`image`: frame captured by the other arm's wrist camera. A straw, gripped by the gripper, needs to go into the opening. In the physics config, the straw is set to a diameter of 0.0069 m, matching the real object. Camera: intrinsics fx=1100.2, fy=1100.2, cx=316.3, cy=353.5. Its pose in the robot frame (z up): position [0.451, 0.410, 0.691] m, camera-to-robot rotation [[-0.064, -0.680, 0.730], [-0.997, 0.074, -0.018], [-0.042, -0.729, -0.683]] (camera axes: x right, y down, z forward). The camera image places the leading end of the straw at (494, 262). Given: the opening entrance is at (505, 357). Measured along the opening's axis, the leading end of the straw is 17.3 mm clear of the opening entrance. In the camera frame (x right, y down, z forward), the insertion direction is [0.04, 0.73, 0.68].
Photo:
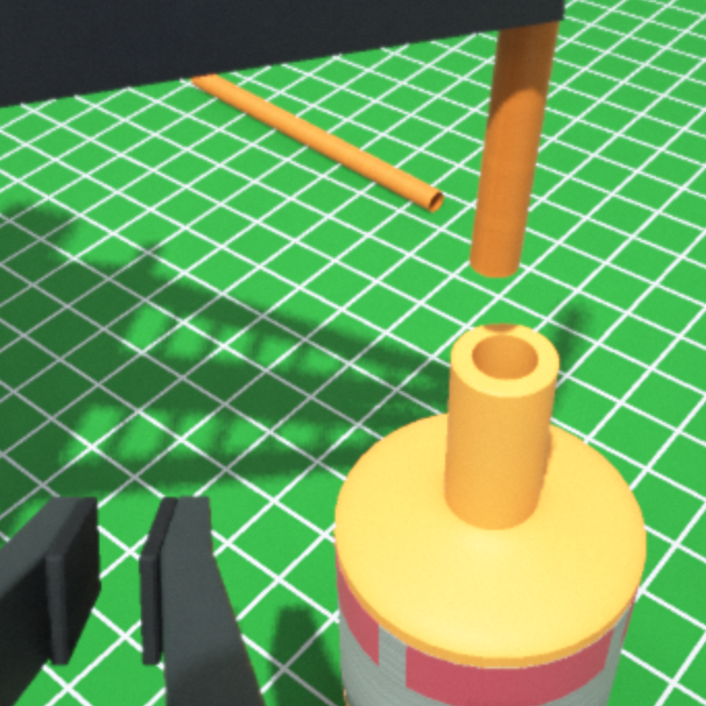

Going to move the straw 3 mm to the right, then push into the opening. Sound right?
Not yet. Swing the straw's back end 3° to the left, pivoting on its bottom. Then make that move, and guide it straight in.
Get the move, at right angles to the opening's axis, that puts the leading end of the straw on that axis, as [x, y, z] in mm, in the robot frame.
[-0.9, -2.6, 0.0]
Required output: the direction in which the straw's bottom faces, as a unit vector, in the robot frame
[0.00, 0.05, -1.00]
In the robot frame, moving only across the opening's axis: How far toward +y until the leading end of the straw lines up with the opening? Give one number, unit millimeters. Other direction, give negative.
-3
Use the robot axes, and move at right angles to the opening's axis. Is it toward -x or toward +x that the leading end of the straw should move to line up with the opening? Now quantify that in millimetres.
1 mm -x
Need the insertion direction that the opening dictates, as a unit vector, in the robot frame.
[0.00, 0.00, -1.00]
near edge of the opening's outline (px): (503, 380)
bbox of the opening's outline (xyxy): [471, 334, 538, 380]
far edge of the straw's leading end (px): (495, 247)
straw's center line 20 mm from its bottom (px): (512, 135)
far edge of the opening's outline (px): (506, 334)
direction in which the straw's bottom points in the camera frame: [-0.01, 0.73, 0.68]
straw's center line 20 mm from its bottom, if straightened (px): (505, 135)
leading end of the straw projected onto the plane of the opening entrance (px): (486, 354)
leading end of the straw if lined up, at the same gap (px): (514, 264)
